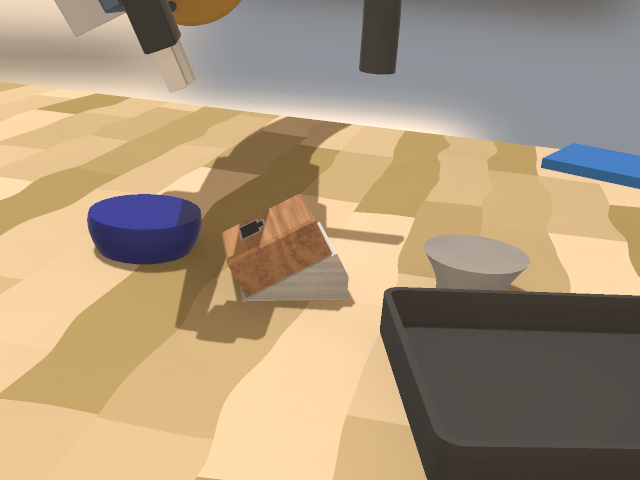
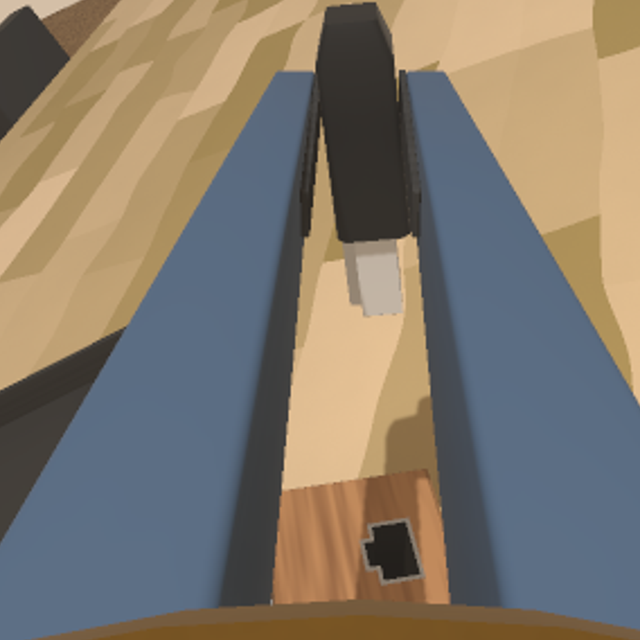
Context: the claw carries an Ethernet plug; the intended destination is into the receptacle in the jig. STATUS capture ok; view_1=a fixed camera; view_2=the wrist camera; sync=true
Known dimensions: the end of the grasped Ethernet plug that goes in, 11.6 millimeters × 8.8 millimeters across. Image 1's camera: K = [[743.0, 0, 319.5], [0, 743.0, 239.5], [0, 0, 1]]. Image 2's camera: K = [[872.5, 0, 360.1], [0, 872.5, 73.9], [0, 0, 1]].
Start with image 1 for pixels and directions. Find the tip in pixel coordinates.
[180, 85]

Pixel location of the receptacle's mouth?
[249, 229]

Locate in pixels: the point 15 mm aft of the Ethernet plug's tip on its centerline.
[163, 45]

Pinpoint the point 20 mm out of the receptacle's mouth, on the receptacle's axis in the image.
[225, 186]

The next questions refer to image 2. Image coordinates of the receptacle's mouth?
[395, 550]

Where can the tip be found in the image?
[382, 295]

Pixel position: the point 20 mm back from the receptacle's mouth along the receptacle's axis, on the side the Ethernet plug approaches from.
[396, 474]

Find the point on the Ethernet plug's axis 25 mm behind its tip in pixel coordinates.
[367, 165]

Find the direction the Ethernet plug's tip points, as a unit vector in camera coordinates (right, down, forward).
[0.10, 0.93, 0.34]

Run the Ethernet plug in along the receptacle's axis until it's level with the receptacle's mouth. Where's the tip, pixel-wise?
[379, 550]

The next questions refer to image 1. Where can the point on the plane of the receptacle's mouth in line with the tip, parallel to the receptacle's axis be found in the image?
[256, 226]

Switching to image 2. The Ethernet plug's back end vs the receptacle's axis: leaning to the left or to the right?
Left

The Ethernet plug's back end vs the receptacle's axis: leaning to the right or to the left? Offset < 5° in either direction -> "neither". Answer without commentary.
Left

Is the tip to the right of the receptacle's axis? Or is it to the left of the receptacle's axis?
Left

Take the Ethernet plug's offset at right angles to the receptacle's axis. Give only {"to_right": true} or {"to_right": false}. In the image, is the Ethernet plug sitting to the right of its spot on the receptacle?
{"to_right": false}

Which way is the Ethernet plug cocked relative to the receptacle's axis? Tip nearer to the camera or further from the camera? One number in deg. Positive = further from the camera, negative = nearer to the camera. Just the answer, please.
-2

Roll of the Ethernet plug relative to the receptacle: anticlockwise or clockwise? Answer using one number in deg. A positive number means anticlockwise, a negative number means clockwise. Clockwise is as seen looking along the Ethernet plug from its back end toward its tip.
-11

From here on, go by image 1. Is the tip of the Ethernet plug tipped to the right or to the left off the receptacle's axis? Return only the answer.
Left

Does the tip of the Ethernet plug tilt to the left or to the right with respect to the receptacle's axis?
Left
